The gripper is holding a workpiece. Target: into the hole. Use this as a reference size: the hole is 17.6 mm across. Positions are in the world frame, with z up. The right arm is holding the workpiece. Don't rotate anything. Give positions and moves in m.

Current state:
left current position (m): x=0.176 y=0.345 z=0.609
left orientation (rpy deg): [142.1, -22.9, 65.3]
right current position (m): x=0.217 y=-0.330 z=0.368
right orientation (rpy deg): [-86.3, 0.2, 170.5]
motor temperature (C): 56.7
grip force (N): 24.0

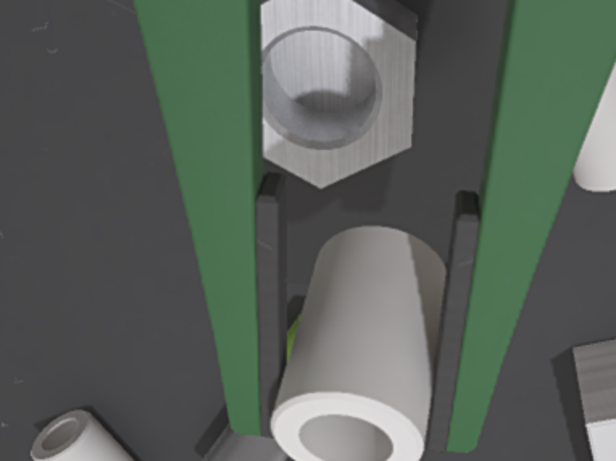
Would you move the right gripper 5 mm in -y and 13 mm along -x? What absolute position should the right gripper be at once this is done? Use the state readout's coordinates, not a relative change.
x=0.204 y=-0.335 z=0.368
